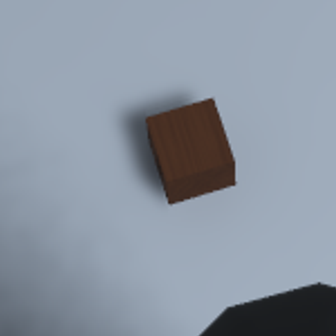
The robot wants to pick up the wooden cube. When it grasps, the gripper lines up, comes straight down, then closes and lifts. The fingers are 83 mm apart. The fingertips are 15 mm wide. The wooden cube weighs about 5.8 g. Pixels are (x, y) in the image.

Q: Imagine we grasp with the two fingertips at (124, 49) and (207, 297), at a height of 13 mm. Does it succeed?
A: Yes.
